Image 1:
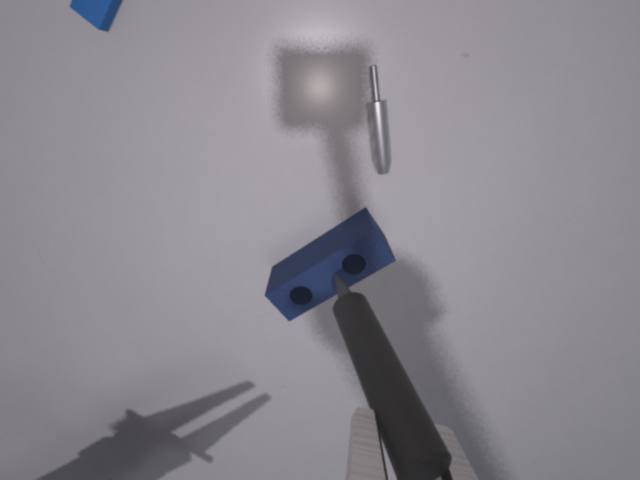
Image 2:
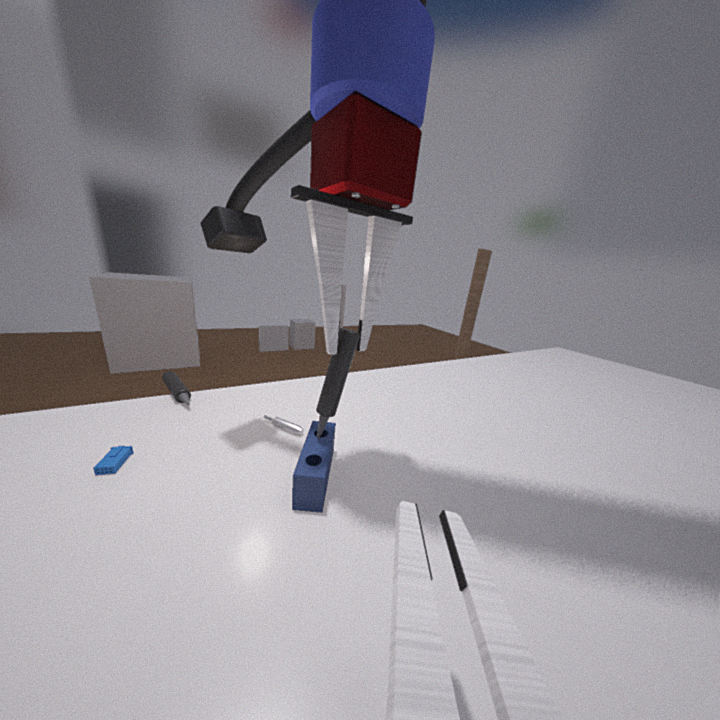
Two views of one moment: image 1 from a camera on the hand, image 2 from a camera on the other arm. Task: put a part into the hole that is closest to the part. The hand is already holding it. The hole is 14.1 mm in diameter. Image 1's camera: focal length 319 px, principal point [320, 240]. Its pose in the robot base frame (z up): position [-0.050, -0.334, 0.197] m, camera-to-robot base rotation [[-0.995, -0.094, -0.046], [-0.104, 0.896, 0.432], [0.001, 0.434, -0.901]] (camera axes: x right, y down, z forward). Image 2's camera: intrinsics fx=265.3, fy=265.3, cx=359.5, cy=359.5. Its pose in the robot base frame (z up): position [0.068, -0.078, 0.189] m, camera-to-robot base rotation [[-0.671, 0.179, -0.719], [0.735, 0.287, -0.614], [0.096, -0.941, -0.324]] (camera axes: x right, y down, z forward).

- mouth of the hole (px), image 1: [353, 264]
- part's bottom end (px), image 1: [335, 275]
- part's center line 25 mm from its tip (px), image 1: [349, 304]
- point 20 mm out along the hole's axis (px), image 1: [357, 283]
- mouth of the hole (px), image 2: [321, 433]
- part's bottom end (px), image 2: [317, 438]
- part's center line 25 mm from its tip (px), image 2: [325, 413]
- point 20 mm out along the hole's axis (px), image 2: [322, 415]
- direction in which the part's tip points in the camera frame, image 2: [-0.29, 0.94, 0.18]
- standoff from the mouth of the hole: 2.6 mm
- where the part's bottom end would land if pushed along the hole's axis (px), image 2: [317, 440]
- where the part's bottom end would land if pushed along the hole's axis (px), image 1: [335, 273]

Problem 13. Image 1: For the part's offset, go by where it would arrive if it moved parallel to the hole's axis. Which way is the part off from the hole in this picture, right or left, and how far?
Left, 11.2 mm

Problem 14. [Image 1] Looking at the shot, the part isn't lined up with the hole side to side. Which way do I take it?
Right

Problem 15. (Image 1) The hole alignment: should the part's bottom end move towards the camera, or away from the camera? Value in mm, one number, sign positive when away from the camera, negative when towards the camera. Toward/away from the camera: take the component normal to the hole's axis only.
-4.3

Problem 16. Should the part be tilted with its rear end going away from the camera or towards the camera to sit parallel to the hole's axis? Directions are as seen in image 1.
towards

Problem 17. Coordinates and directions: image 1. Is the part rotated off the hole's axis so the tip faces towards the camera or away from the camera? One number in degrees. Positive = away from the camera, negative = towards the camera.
-7

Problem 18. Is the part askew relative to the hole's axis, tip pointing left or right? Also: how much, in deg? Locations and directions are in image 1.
12° left

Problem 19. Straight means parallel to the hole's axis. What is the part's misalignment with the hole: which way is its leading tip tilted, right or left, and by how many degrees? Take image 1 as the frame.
Left, 12 degrees

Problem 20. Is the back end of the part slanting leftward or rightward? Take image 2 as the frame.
It slants rightward.

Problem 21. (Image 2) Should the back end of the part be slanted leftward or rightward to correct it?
It should be slanted leftward.

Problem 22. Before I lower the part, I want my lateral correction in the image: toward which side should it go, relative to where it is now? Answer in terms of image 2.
The right.

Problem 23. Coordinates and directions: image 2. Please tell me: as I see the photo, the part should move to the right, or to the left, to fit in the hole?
To the right
